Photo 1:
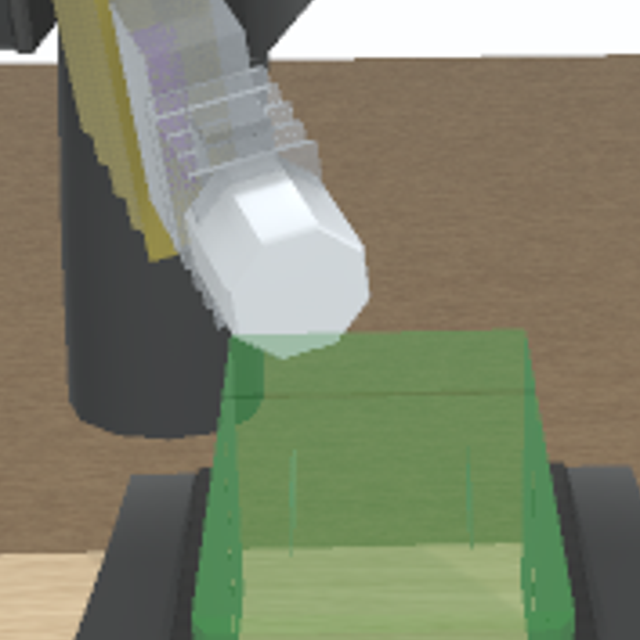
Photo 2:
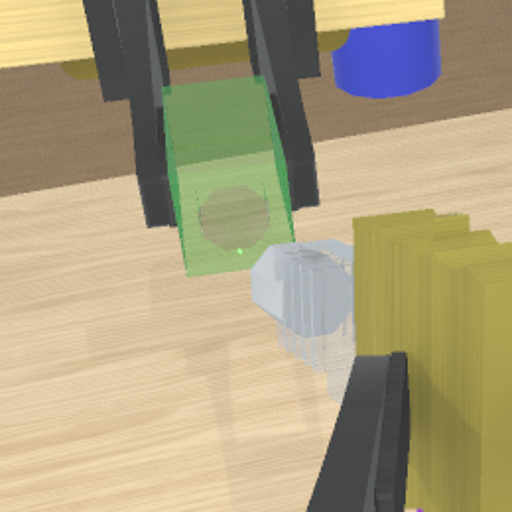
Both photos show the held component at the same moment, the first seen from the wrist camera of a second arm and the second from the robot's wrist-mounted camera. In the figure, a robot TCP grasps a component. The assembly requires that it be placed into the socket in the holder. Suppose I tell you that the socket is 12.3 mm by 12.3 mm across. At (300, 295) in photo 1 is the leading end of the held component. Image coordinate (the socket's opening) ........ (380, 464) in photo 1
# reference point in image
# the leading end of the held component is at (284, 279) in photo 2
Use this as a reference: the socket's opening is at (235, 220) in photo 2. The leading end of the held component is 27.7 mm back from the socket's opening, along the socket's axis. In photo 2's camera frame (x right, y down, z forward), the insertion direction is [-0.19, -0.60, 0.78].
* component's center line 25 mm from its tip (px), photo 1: (214, 152)
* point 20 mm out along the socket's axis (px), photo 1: (378, 358)
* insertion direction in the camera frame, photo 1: [-0.02, 0.47, -0.88]
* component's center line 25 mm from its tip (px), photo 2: (353, 319)
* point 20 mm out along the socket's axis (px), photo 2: (243, 275)
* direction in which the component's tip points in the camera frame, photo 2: [-0.49, -0.33, 0.81]
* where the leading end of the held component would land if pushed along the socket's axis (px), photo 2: (268, 202)
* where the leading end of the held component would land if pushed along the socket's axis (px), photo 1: (291, 433)

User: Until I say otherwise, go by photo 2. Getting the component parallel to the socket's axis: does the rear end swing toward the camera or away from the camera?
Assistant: away

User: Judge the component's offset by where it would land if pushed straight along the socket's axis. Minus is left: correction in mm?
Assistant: -6 mm

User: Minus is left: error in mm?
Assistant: 6 mm

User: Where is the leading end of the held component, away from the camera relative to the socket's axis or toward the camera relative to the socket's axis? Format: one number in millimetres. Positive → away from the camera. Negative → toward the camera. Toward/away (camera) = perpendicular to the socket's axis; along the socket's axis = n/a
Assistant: -2

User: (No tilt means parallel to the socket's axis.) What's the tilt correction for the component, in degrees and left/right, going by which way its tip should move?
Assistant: 20° right

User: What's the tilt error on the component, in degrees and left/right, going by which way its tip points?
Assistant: 20° left

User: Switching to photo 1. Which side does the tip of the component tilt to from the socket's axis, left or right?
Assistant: right

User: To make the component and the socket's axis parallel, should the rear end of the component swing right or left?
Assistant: right
